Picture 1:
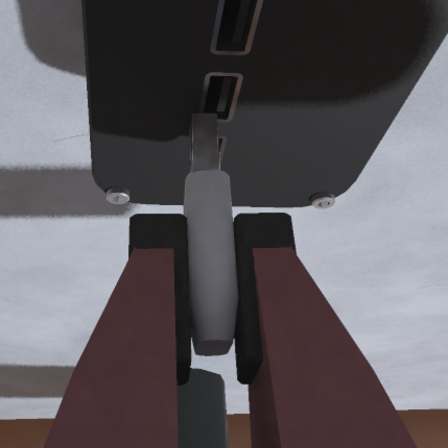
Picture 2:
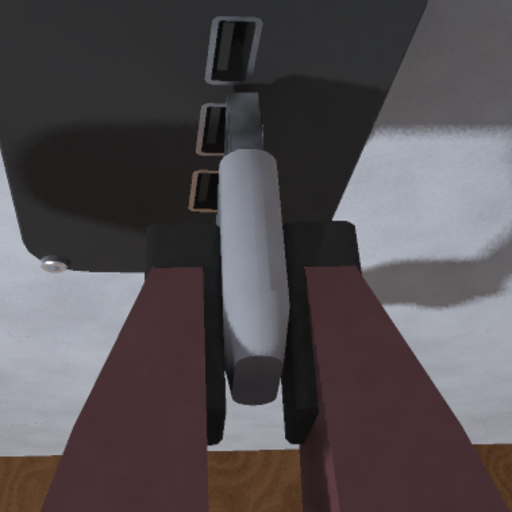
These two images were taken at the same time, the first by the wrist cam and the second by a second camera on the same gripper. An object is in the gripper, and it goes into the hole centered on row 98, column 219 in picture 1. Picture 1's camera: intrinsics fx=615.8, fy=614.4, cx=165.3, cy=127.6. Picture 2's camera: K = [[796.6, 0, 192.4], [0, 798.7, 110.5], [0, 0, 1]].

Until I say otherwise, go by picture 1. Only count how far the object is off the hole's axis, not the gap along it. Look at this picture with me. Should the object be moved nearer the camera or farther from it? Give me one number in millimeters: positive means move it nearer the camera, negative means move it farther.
+5.7 mm
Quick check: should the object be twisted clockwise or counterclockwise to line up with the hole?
clockwise
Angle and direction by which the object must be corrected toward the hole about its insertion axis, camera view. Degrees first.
4° clockwise
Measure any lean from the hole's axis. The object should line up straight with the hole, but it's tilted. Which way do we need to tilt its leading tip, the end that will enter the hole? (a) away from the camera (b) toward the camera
a
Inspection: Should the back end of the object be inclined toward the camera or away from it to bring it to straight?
The back end should be inclined 6° toward the camera.
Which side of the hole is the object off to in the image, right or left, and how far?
Left, 3.4 mm
